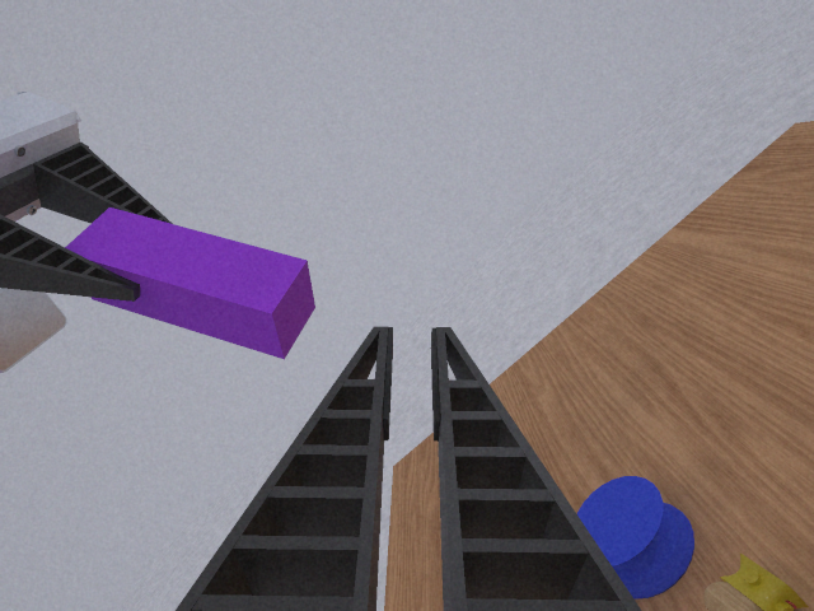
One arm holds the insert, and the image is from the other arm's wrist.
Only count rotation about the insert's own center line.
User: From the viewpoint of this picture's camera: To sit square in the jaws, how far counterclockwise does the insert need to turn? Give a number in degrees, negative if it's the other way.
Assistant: -12.3
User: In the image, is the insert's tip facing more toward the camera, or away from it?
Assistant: Toward
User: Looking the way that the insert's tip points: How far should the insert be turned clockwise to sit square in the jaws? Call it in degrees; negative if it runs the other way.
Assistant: -12.3
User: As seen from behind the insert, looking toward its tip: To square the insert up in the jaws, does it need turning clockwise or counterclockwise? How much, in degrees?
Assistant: Counterclockwise, 12.3 degrees
